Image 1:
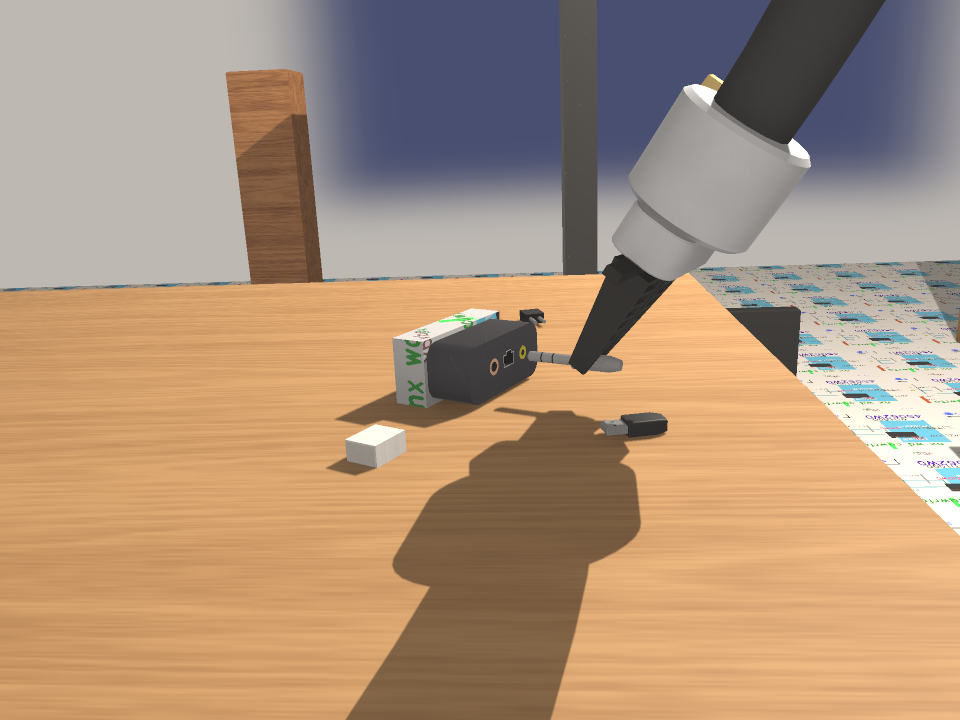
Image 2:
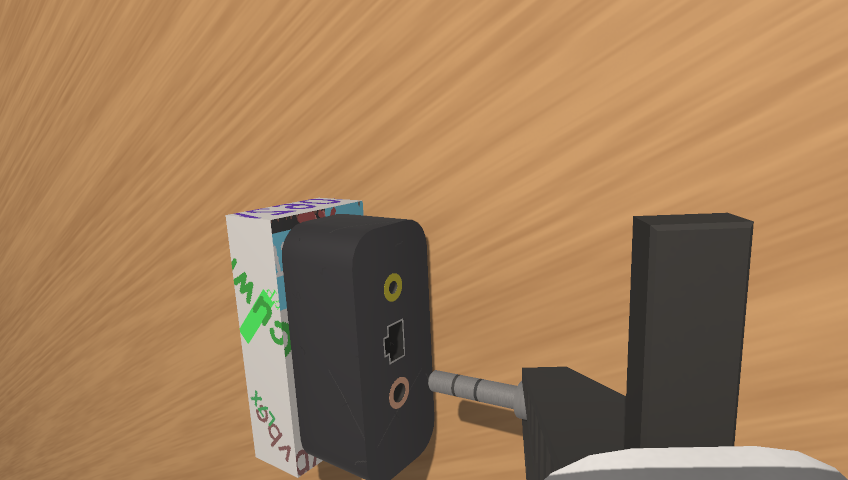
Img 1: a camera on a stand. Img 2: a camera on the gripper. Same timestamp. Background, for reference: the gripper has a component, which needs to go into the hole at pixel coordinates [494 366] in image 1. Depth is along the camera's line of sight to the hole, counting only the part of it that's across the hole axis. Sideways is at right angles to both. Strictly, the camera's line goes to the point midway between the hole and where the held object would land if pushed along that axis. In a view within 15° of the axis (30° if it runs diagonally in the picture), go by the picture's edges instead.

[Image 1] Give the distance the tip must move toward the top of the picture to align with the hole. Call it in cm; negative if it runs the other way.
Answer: -0.98

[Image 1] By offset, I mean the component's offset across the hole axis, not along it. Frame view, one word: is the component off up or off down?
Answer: up

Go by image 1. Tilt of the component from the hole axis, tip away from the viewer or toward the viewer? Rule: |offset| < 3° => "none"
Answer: toward

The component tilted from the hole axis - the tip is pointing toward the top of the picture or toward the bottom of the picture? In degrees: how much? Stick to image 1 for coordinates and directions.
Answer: 1° down

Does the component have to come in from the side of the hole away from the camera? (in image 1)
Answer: Yes
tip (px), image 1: [529, 355]
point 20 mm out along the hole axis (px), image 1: [521, 370]
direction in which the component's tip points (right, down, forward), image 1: [-0.88, -0.10, 0.46]
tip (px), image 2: [432, 380]
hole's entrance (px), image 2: [399, 392]
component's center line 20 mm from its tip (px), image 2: [489, 392]
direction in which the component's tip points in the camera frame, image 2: [-0.81, -0.03, 0.59]
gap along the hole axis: 1.86 cm
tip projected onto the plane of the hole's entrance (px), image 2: [385, 366]
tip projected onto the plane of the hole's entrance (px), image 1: [503, 352]
